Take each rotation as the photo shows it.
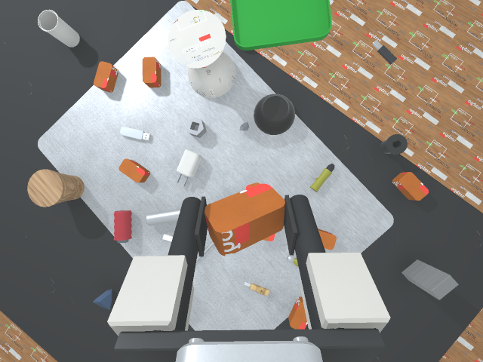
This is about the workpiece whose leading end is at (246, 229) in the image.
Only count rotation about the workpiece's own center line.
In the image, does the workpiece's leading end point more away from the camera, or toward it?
away
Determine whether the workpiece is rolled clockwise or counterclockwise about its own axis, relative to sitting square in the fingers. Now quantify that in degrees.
28 degrees counterclockwise
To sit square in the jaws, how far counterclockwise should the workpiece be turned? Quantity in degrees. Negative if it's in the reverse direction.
-28
